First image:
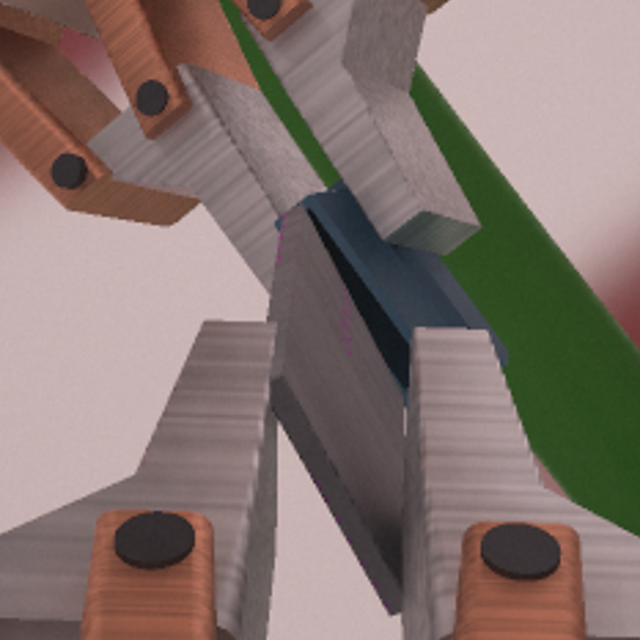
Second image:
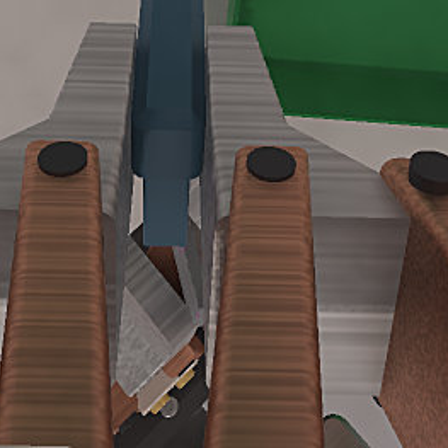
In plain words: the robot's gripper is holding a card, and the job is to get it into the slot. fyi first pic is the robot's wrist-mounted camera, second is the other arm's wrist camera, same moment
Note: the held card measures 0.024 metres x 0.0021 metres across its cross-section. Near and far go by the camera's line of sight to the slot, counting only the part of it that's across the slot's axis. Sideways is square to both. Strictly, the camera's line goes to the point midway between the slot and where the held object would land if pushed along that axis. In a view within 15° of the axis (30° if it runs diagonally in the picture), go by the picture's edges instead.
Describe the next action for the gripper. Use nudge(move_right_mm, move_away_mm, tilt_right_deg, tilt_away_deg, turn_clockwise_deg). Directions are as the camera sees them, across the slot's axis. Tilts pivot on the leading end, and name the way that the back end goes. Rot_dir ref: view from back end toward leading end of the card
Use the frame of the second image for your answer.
nudge(-3.2, 0.2, 0, -25, -16)
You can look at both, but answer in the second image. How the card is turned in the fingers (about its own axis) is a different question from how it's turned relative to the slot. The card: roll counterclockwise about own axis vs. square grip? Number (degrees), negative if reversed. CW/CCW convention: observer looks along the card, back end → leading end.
+27
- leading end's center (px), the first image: [345, 307]
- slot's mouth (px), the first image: [363, 307]
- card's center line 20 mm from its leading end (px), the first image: [341, 416]
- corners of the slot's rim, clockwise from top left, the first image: [286, 225], [309, 207], [443, 392], [419, 409]
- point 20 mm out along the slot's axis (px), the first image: [306, 335]
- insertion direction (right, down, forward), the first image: [0.28, -0.05, 0.96]
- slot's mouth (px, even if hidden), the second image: [167, 164]
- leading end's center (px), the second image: [185, 227]
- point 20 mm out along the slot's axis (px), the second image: [164, 246]
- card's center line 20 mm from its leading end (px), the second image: [182, 250]
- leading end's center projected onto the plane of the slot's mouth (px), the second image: [188, 165]
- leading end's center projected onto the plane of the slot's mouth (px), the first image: [384, 289]
